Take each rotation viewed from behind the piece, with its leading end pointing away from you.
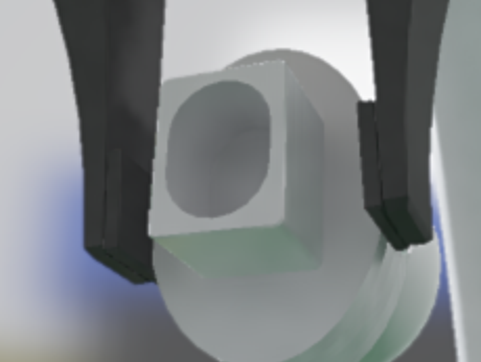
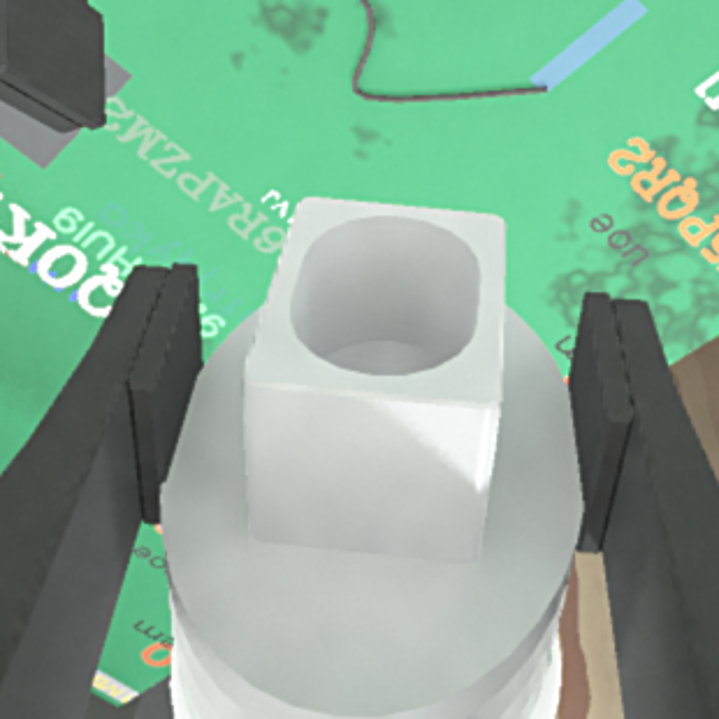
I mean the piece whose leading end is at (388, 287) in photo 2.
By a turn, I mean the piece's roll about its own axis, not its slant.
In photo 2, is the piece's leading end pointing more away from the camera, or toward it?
Toward

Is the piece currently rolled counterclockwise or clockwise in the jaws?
Counterclockwise
